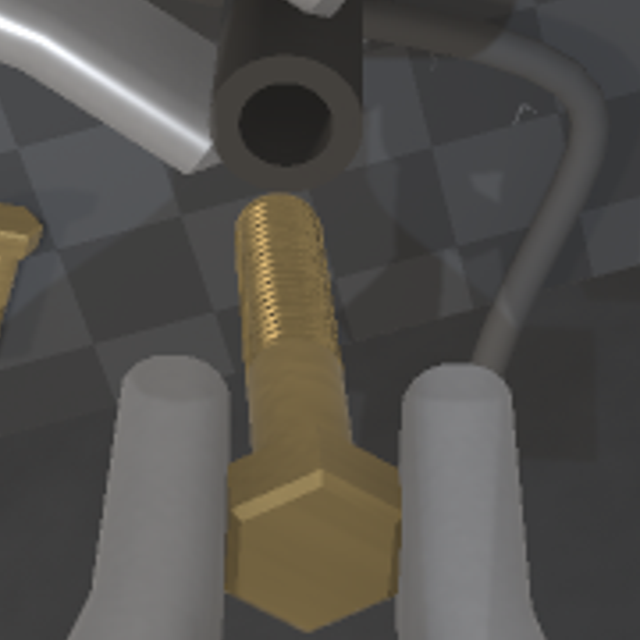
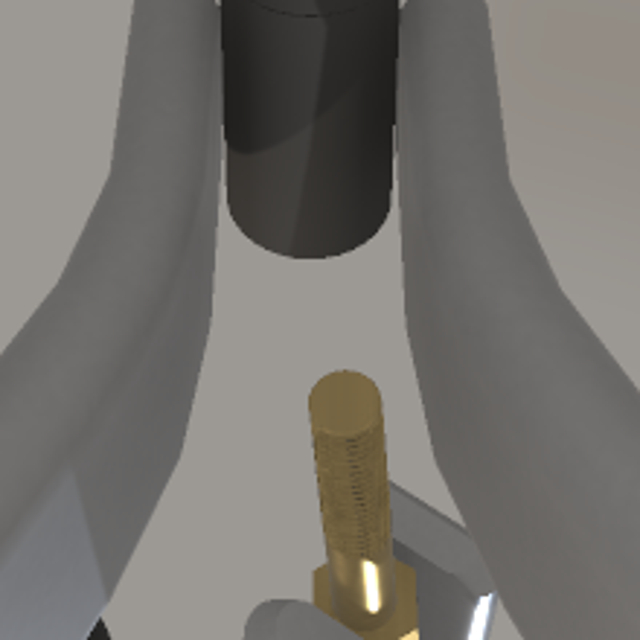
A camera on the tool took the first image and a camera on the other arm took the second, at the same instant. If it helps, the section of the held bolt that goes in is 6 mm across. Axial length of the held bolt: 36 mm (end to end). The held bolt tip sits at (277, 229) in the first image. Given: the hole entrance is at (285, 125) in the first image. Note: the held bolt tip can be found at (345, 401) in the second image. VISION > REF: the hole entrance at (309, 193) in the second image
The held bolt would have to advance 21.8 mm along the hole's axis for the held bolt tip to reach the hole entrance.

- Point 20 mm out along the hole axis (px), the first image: (277, 259)
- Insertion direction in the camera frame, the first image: [0.04, -0.45, 0.89]
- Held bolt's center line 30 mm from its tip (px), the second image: (363, 591)
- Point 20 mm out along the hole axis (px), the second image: (308, 365)
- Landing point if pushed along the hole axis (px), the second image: (349, 214)
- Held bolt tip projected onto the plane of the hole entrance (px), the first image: (286, 84)

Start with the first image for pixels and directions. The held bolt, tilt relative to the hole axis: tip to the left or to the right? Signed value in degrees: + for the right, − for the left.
-5

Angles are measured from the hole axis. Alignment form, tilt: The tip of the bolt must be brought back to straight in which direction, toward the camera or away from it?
The tip must be brought back 2° toward the camera.

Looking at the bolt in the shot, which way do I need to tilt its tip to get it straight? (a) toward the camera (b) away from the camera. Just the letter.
a

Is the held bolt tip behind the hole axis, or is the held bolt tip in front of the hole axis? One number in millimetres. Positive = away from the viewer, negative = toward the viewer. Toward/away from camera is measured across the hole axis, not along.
-3

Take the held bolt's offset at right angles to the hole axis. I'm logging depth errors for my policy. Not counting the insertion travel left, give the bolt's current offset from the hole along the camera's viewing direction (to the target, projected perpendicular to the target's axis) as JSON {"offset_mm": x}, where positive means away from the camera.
{"offset_mm": -3}

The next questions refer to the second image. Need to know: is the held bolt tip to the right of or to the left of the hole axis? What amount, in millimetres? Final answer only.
Right, 3 mm
